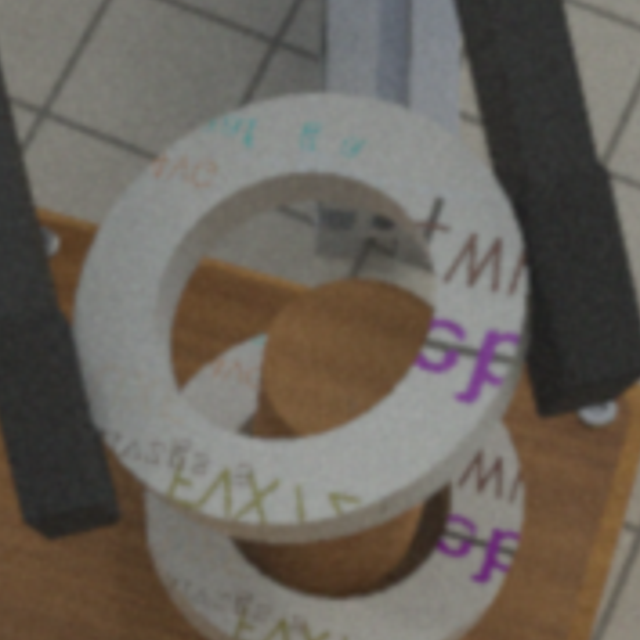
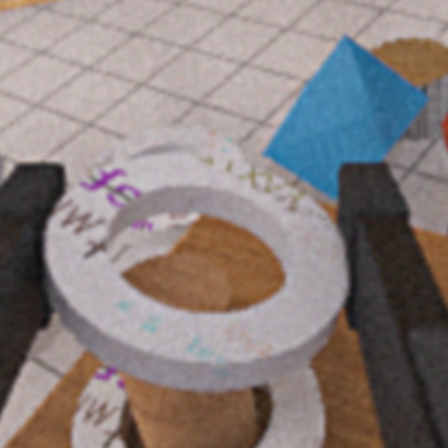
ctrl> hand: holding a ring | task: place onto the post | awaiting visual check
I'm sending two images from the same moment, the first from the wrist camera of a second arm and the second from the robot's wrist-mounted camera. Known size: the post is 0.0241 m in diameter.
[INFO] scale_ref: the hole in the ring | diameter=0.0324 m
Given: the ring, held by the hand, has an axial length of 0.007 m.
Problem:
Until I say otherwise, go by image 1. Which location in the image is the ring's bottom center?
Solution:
(304, 330)
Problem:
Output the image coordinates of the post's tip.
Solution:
(362, 365)
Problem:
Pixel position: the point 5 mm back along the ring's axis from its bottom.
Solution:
(295, 311)
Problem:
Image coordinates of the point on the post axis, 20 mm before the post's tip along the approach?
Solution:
(382, 272)
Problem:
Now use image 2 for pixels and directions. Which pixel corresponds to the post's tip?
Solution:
(164, 299)
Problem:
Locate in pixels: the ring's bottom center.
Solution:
(196, 272)
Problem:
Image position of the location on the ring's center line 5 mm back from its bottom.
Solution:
(199, 251)
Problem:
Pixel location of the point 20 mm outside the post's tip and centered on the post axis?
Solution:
(141, 218)
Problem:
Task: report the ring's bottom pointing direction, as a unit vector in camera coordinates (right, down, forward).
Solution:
[-0.16, 0.79, 0.59]
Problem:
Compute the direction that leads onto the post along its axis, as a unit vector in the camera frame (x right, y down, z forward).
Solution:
[0.14, 0.78, 0.61]
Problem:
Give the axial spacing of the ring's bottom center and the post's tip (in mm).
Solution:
7.6 mm
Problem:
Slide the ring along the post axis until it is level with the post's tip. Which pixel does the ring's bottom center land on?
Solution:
(203, 302)
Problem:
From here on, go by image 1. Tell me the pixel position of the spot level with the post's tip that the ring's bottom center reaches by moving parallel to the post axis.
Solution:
(299, 363)
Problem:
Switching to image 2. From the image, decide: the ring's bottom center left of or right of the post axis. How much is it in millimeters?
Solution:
Right, 6.7 mm
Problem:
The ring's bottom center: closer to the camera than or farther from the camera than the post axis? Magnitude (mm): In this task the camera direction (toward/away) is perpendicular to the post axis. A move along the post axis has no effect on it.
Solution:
Closer, 3.5 mm
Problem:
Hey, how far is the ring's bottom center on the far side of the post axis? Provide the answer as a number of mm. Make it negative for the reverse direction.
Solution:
-3.5
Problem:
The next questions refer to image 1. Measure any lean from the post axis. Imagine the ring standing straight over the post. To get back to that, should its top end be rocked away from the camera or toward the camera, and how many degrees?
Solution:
Away from the camera, 8 degrees.
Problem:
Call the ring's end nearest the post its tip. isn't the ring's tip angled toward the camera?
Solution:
no
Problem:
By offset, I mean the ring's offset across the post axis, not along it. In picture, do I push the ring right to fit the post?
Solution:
Yes
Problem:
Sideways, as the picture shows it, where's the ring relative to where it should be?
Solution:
Too far left
